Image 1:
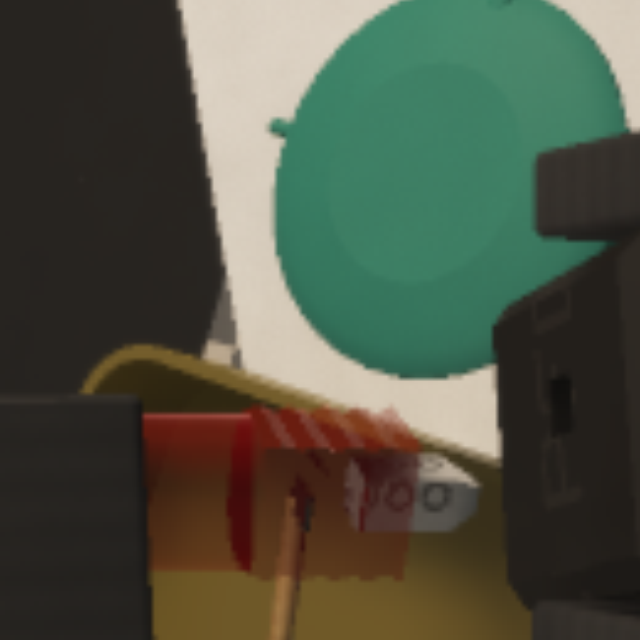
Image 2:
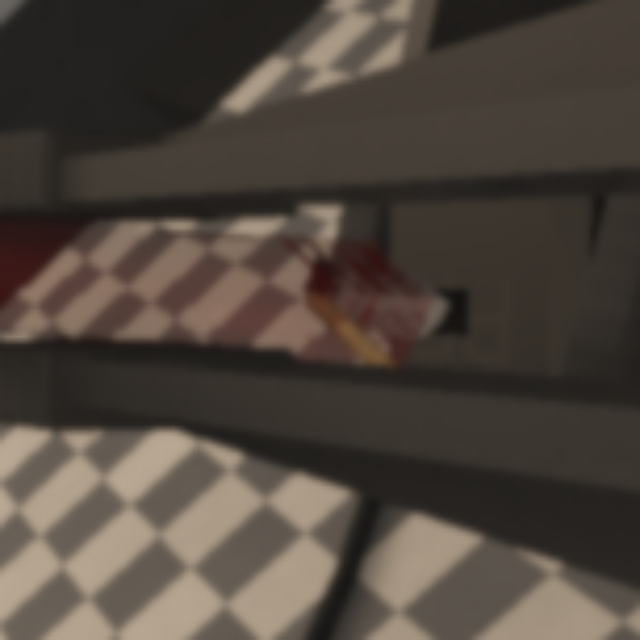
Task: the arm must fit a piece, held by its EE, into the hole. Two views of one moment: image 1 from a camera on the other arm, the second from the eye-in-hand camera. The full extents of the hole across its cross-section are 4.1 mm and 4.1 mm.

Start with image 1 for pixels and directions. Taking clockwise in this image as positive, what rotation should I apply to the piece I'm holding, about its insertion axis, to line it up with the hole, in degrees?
-31°

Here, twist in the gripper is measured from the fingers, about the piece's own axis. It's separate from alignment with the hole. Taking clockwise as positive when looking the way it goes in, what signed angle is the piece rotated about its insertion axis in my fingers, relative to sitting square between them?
31°

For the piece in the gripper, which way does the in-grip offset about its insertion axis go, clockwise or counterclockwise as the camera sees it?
clockwise

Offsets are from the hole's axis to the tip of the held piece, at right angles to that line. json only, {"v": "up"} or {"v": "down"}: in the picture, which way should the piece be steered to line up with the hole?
{"v": "up"}

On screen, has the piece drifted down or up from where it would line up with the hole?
Down

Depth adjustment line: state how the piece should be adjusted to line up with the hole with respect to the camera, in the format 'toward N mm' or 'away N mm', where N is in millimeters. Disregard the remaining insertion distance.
away 1.1 mm

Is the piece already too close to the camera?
Yes

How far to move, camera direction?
1.1 mm away from the camera.

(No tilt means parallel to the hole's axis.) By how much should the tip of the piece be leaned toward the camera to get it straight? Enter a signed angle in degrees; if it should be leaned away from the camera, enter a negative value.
2°

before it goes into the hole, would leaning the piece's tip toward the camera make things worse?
no
